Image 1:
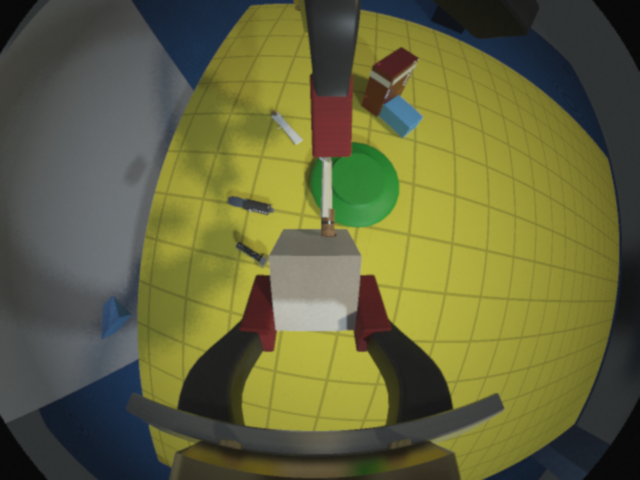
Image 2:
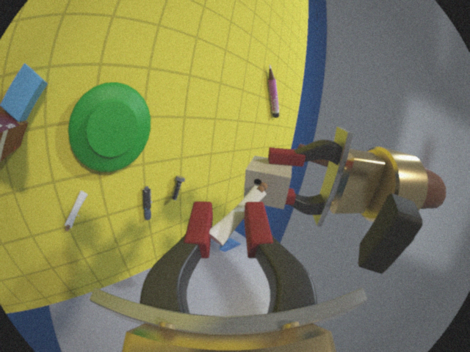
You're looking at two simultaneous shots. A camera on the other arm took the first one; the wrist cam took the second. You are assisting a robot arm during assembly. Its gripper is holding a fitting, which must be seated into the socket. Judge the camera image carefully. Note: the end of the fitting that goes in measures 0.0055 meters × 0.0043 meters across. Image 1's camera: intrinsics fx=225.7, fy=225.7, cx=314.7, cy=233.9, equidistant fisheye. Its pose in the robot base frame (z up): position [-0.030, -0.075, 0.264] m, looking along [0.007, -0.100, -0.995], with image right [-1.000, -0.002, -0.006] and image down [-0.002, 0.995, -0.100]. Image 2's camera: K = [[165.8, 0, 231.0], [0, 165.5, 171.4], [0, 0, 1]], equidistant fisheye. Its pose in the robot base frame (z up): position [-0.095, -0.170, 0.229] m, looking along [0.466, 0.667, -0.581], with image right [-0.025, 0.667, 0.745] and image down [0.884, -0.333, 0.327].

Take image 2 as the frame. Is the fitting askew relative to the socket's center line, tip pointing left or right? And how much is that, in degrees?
12 degrees right
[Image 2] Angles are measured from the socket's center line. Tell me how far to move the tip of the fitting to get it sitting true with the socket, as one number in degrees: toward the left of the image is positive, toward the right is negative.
12°
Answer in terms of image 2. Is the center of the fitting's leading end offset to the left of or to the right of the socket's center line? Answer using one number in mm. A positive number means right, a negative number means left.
5.1
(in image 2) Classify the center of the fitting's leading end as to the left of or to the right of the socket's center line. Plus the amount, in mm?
5.1 mm right
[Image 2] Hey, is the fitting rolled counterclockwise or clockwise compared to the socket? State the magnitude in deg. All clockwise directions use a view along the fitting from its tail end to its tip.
Can't tell exactly from this view: somewhere between 26 degrees clockwise and 4 degrees counterclockwise. A closer look or another angle would help.
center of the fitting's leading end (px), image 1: (326, 236)
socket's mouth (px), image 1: (328, 234)
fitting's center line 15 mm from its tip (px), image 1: (327, 194)
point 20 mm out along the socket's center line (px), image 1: (329, 182)
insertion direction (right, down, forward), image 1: [0.00, 0.96, 0.27]
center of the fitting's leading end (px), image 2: (264, 185)
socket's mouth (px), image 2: (257, 182)
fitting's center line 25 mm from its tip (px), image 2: (247, 204)
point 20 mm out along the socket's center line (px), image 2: (250, 198)
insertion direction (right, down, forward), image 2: [0.35, -0.43, 0.83]
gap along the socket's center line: 0.9 mm
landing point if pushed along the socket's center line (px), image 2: (264, 184)
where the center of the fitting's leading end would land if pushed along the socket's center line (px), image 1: (326, 238)
